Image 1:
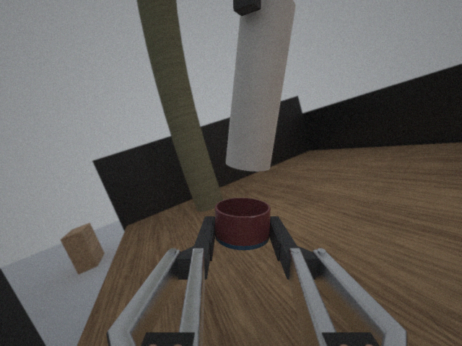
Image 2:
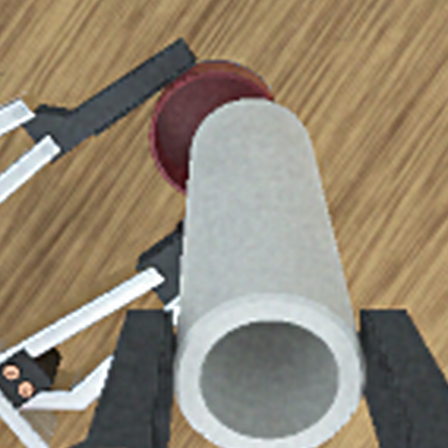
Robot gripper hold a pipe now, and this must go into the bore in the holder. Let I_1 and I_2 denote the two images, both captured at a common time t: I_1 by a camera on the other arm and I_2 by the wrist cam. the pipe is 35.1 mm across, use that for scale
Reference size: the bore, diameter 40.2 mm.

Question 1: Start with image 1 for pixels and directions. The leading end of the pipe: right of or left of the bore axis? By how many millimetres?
Right, 3.6 mm

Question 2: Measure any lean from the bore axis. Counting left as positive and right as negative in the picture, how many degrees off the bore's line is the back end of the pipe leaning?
-6°

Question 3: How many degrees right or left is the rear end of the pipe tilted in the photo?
6° right.

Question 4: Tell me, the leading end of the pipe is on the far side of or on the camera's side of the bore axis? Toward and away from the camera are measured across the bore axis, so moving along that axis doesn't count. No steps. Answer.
Far side

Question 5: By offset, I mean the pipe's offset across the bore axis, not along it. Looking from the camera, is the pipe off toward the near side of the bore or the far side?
Far side

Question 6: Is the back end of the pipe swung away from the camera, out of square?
No

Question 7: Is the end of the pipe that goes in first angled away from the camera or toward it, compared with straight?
away

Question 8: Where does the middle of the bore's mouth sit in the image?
(242, 206)

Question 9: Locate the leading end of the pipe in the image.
(247, 164)

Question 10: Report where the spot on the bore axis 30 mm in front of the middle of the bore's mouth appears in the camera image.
(242, 168)

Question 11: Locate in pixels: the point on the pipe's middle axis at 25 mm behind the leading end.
(251, 133)

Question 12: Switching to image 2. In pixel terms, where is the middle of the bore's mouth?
(216, 138)

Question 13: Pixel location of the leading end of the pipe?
(251, 156)

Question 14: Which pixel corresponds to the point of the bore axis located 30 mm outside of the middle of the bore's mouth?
(216, 162)

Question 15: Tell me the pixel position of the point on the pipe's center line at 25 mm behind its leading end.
(254, 192)

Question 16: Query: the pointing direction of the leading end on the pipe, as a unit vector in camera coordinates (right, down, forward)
[-0.01, -0.33, 0.94]

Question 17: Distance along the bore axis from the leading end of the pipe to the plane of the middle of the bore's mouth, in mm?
31.2 mm

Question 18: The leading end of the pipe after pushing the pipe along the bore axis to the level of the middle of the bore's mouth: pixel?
(248, 131)

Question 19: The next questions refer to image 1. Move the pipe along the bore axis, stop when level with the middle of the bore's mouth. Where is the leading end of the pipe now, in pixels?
(247, 202)

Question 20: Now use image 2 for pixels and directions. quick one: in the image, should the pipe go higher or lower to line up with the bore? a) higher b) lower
b

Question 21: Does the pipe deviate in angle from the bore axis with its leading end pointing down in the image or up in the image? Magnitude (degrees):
Up, 7 degrees

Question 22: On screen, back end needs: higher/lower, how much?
Higher, 7°
